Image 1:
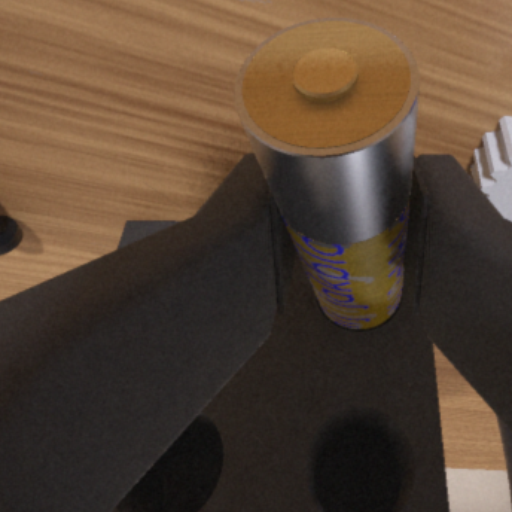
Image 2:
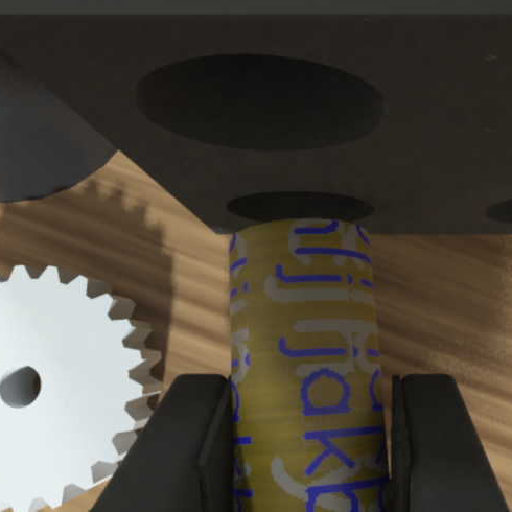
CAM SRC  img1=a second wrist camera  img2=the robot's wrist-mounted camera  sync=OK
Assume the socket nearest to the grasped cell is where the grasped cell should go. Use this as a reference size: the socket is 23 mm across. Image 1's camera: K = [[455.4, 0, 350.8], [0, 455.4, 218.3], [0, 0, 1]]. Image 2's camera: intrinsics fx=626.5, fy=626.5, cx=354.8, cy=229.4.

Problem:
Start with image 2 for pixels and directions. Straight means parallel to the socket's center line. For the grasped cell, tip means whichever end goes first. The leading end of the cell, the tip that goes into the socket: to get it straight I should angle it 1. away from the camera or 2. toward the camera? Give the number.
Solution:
2
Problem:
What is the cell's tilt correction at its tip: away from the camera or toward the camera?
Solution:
The tip needs 6° toward the camera.
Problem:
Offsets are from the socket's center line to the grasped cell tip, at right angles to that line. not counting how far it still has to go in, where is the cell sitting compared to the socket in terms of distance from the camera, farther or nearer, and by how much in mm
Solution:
nearer, 2 mm
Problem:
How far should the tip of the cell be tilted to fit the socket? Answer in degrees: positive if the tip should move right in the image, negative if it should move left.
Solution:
+4°
